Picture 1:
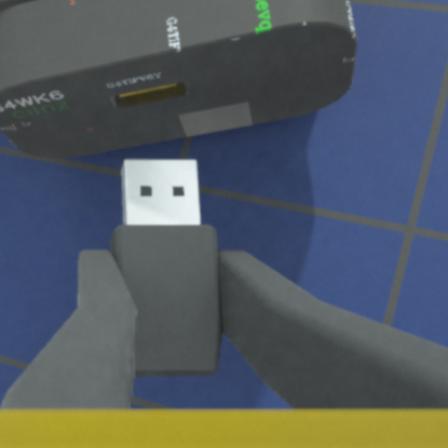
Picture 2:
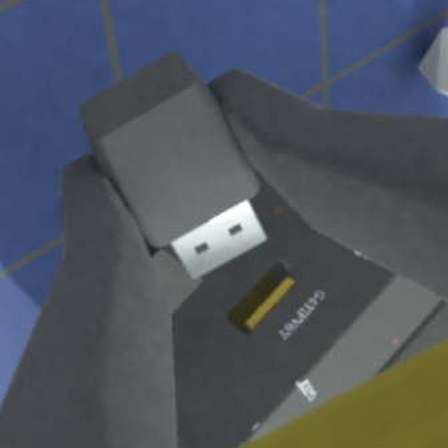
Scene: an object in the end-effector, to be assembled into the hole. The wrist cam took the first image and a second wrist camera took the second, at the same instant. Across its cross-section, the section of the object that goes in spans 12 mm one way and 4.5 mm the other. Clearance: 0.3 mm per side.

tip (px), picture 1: (158,164)
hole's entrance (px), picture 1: (148,96)
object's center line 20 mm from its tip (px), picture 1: (164,279)
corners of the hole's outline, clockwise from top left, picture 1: (108,97), (183,81), (188,94), (115,109)
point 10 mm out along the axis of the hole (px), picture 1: (154,150)
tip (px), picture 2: (224,249)
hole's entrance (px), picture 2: (263,296)
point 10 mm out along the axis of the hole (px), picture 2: (240,262)
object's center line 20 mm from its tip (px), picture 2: (177,168)
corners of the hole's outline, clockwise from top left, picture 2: (279,258), (304,274), (247,336), (223,318)
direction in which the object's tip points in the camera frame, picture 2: [0.45, 0.62, 0.64]
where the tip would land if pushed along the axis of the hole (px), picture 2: (251,288)
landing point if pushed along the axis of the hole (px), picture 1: (151,102)

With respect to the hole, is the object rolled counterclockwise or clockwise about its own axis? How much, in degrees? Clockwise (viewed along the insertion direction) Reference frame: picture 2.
20° clockwise

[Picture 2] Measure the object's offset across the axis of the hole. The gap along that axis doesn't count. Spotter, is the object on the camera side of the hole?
No

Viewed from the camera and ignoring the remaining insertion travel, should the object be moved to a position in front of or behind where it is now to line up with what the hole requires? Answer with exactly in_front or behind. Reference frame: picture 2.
in_front

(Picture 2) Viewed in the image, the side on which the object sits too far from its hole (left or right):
Left

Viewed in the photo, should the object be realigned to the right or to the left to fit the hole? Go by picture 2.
Right
